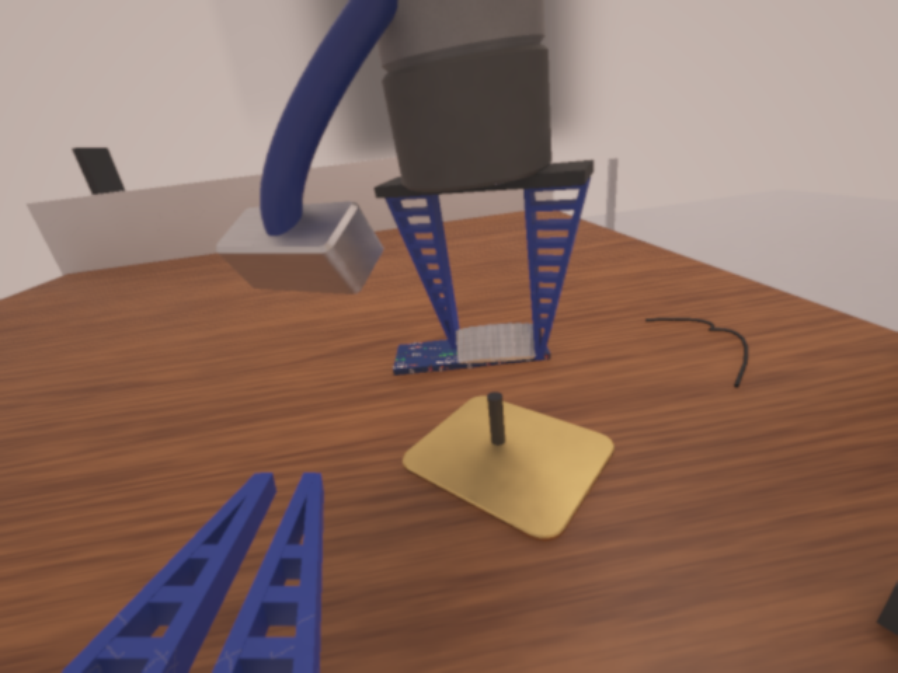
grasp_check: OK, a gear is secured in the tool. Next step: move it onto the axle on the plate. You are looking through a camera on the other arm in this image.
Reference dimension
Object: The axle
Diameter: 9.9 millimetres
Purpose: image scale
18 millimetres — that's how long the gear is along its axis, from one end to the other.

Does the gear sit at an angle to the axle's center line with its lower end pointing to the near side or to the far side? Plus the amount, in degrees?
Near side, 31 degrees

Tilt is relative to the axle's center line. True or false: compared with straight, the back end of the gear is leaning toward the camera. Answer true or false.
false

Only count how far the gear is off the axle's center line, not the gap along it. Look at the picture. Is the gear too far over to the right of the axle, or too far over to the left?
right

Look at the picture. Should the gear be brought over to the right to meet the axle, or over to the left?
left

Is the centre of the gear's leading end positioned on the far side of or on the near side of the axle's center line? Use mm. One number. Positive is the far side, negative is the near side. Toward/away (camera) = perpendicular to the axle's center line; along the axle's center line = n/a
-3

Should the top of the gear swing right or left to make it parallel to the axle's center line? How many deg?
0 degrees

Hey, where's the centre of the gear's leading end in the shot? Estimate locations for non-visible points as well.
[498, 359]

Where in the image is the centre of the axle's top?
[494, 396]

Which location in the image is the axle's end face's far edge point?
[494, 391]

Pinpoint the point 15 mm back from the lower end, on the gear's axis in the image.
[496, 334]

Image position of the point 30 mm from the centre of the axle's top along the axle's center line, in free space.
[491, 353]

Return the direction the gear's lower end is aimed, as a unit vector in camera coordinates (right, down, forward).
[0.06, 0.99, -0.11]

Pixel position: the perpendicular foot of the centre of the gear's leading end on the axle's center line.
[491, 357]

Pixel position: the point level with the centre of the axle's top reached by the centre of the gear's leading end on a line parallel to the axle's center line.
[500, 398]
